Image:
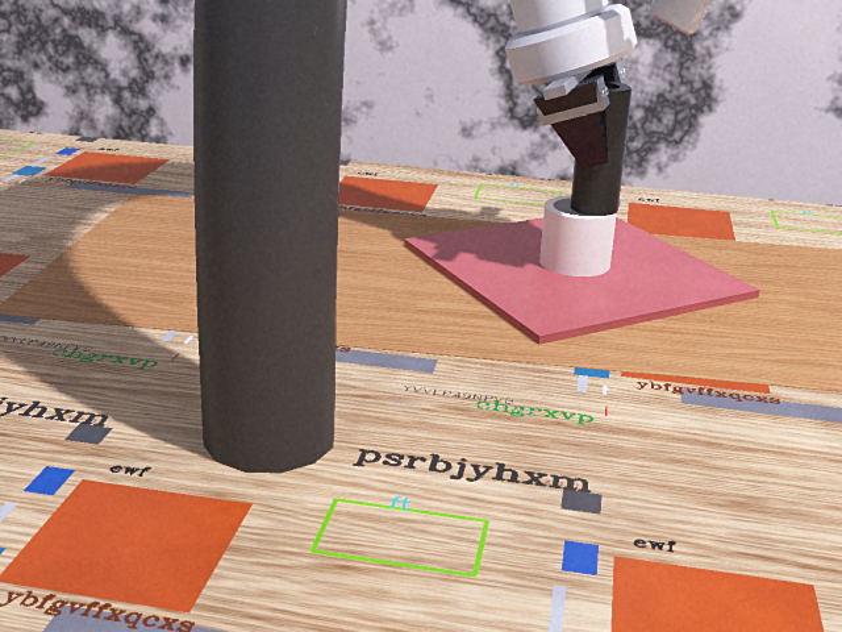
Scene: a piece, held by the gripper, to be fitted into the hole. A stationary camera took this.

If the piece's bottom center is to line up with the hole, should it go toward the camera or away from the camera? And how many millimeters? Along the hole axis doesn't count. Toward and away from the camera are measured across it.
Hard to tell from this view: somewhere between 5 mm toward and 7 mm away. A closer look or another angle would help.
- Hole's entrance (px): (580, 206)
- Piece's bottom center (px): (594, 207)
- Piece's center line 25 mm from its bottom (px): (598, 169)
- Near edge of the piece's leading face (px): (593, 215)
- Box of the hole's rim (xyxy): [553, 198, 608, 216]
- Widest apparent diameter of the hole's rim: 55 px
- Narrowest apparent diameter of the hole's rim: 17 px
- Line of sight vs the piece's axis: 72 deg
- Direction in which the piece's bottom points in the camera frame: [-0.03, 0.91, 0.42]
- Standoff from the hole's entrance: 0 mm
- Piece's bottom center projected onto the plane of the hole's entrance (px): (594, 208)
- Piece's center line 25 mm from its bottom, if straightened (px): (598, 169)
